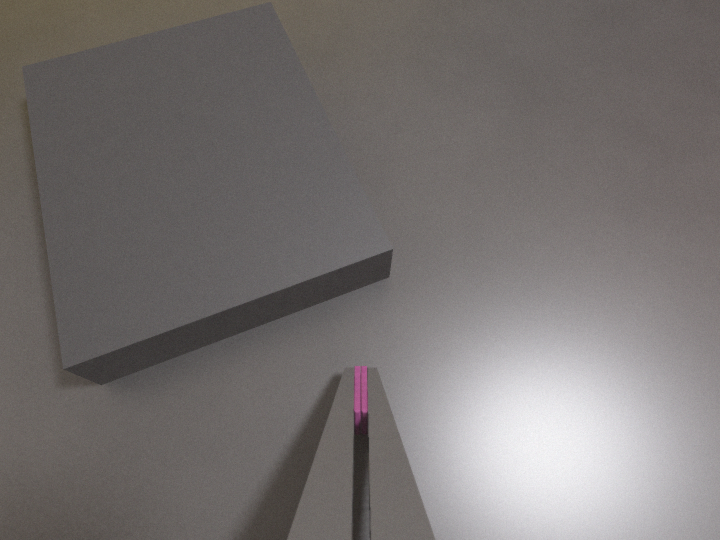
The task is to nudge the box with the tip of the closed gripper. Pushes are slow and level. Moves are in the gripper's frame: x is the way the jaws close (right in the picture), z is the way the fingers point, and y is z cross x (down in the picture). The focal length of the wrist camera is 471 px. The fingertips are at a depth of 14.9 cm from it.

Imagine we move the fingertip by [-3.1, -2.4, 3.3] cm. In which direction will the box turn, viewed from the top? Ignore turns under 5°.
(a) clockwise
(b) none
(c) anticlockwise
b

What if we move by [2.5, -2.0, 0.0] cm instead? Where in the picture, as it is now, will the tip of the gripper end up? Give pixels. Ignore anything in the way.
[444, 324]

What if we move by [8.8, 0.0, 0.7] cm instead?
[629, 361]

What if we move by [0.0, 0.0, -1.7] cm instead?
[360, 416]
